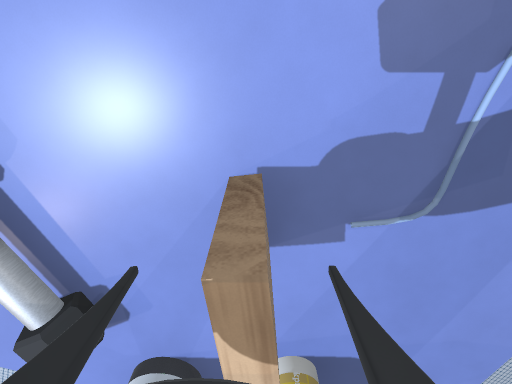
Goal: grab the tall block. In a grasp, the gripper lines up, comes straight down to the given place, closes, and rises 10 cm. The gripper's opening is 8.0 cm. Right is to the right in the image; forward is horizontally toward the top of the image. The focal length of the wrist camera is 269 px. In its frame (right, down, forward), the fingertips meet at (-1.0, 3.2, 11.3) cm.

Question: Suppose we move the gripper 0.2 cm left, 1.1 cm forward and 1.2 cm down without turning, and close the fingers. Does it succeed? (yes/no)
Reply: yes
